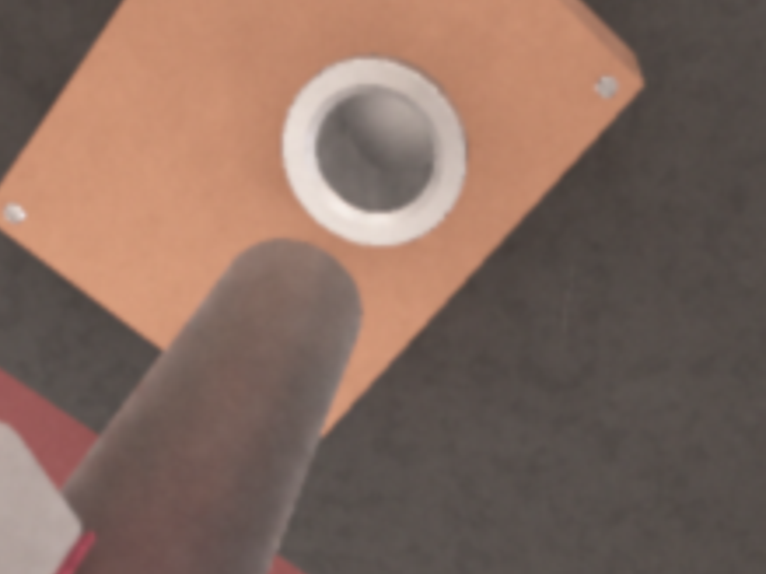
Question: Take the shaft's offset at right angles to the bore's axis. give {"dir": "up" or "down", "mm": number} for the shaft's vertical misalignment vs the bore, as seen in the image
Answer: {"dir": "down", "mm": 10.3}

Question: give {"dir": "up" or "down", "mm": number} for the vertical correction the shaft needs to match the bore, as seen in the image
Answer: {"dir": "up", "mm": 10.3}

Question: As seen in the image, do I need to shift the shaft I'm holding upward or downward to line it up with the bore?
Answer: upward

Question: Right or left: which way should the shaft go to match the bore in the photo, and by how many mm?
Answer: Right, 5.1 mm

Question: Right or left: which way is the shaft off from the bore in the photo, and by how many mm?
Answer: Left, 5.1 mm
